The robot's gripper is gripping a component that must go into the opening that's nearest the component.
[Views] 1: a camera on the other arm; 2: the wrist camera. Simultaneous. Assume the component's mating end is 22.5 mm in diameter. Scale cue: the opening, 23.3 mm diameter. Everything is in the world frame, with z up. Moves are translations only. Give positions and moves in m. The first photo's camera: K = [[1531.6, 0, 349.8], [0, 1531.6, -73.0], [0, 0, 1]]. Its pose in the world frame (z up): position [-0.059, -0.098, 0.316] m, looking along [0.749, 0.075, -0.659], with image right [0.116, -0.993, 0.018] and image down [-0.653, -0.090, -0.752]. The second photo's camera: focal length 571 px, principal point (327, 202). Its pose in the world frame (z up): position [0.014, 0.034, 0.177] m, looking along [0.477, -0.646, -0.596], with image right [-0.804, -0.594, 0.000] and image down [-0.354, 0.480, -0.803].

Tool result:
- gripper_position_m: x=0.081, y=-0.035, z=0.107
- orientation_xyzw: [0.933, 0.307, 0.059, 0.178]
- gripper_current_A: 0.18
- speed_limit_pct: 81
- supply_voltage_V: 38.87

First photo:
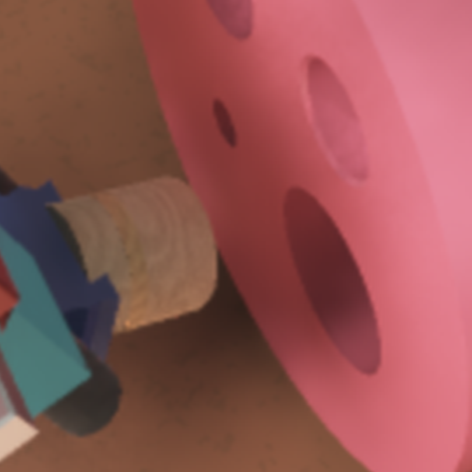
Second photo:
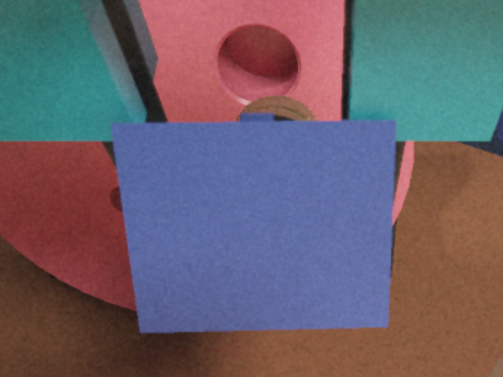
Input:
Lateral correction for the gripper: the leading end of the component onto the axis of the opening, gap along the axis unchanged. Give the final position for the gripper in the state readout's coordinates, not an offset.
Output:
x=0.087, y=-0.030, z=0.112
